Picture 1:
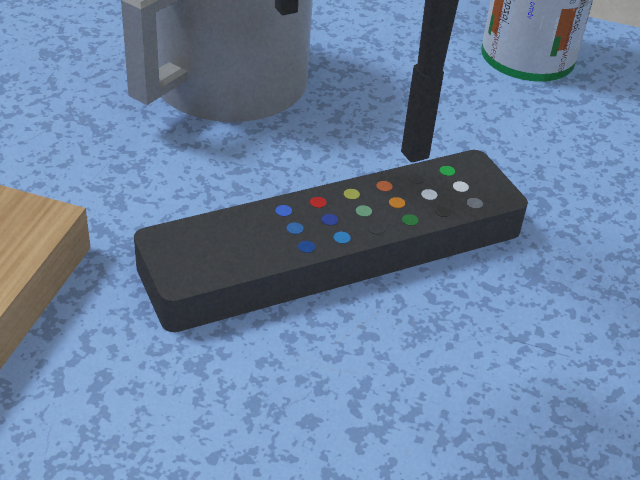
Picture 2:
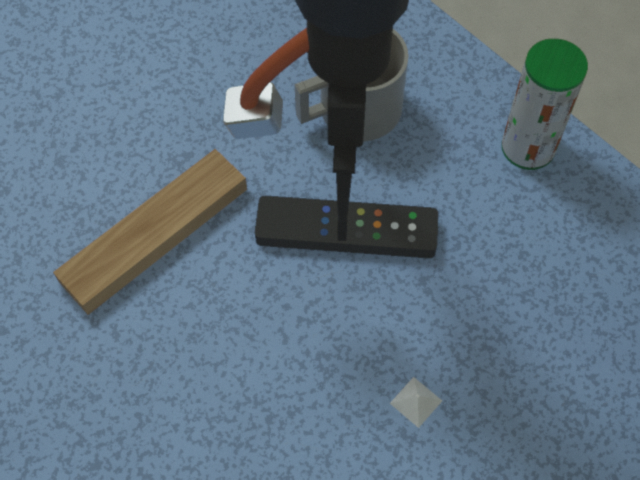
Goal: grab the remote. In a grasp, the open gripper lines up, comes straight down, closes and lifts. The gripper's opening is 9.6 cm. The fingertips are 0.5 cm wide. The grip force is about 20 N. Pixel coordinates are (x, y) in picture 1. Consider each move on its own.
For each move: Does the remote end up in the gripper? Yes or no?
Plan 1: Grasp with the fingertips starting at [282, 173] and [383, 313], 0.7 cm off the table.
Yes
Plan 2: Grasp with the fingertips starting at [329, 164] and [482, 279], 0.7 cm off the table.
Yes
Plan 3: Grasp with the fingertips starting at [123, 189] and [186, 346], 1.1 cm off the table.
Yes
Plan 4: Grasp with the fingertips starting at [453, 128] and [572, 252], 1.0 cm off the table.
No
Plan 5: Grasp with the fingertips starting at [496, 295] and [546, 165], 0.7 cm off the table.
No
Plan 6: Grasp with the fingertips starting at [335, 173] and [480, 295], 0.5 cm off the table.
Yes
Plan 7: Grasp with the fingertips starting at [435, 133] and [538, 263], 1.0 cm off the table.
Yes
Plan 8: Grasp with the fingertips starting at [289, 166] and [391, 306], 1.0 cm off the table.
Yes
